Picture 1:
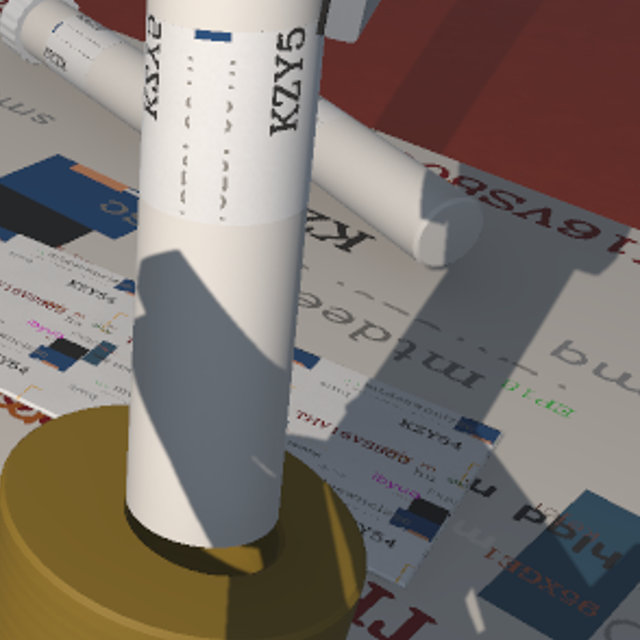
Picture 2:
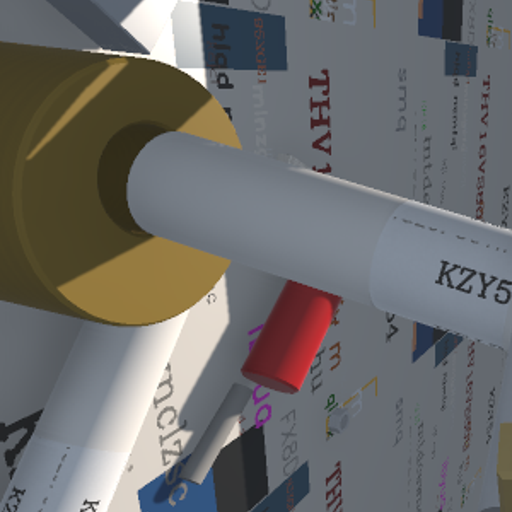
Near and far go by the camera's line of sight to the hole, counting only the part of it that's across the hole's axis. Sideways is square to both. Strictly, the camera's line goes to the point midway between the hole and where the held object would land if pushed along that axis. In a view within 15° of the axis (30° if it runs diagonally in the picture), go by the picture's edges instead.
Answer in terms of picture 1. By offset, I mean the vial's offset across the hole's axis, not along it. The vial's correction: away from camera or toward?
Away from the camera.
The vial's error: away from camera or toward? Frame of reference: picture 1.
Toward the camera.
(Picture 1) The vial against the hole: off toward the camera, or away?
toward the camera
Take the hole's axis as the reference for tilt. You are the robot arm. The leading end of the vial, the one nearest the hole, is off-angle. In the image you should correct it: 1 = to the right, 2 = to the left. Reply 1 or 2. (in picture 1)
2
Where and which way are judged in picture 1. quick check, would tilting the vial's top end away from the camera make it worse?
yes
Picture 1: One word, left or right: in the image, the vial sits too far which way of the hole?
left
